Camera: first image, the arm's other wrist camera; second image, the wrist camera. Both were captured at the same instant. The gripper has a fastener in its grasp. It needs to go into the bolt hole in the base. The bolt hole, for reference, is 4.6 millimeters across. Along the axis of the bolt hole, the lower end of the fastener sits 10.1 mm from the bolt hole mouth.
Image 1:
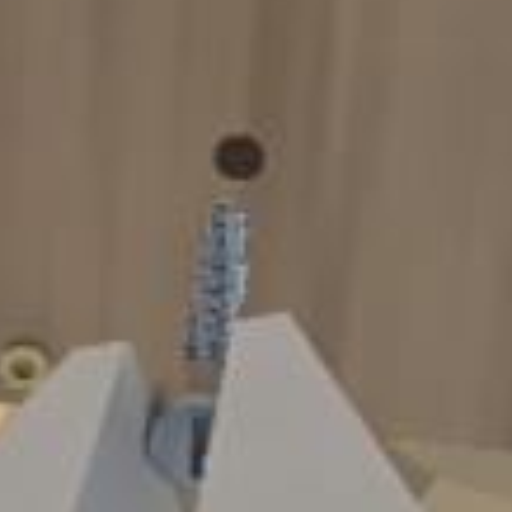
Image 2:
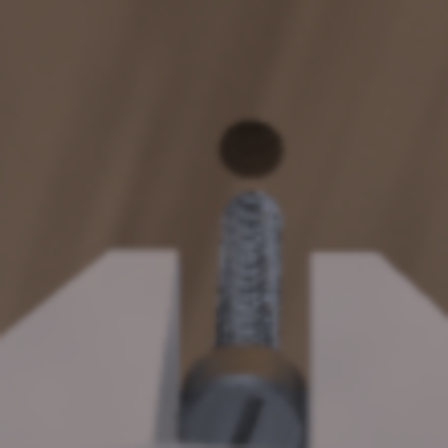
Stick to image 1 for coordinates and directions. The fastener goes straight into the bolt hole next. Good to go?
Yes. It's lined up and straight, so guide it straight in.
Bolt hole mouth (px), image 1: x=239, y=157
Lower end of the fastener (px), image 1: x=227, y=220
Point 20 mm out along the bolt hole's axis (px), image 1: x=222, y=290
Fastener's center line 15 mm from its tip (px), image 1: x=213, y=330
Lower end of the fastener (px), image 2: x=252, y=215
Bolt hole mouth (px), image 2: x=251, y=149
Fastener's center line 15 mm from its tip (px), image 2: x=247, y=325
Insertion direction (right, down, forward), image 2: [0.01, -0.51, 0.86]
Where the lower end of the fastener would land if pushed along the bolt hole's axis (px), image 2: x=255, y=150
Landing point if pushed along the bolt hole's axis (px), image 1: x=235, y=157
